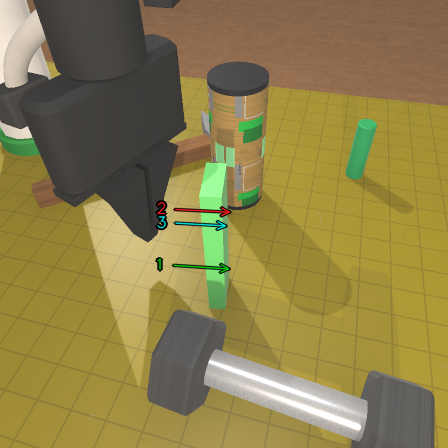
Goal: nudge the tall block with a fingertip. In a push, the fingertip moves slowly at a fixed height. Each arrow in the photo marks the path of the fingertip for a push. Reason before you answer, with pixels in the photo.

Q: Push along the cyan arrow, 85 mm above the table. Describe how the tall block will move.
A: Center of mass: (216, 244)
Path: (175, 223) to (225, 225)
The push is 85 mm up, and the edge of the base is 7 mm past the center of mass.
Tipping takes table friction over about 0.1, and most tables have more.
Answer: It starts to tip over.
